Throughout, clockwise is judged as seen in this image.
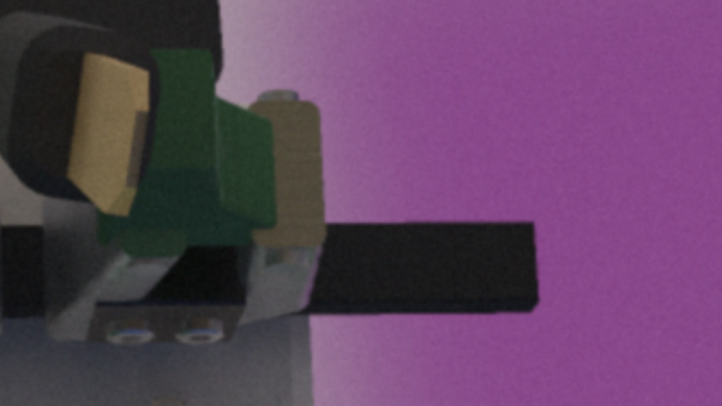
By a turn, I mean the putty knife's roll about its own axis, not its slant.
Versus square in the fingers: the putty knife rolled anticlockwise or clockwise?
clockwise

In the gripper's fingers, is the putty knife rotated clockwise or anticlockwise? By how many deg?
clockwise, 8°
